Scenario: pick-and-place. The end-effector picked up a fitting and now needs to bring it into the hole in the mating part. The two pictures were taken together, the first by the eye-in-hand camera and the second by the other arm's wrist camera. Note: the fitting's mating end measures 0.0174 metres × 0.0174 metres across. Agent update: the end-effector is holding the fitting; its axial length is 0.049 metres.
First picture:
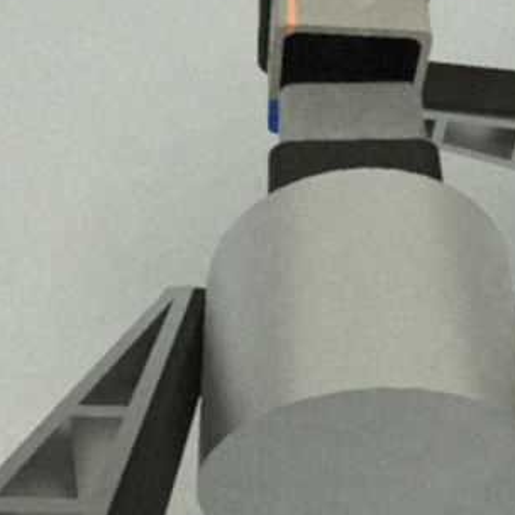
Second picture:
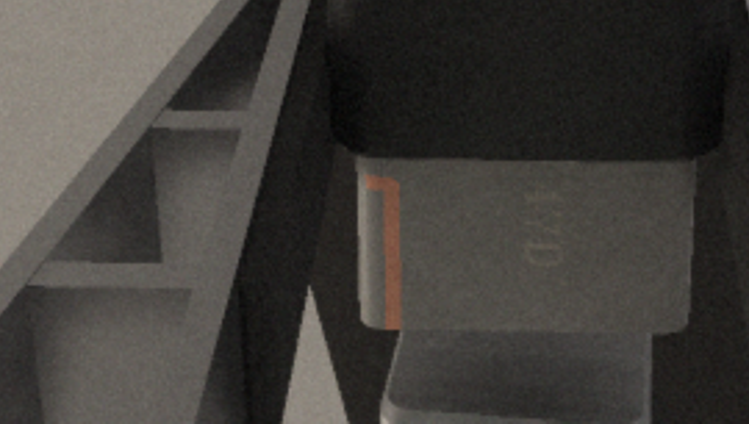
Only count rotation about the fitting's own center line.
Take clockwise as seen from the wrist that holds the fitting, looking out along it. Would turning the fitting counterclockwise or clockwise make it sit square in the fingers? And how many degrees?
Counterclockwise, 2°
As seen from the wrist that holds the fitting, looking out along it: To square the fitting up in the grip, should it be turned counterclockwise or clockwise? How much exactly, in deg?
Counterclockwise, 2°
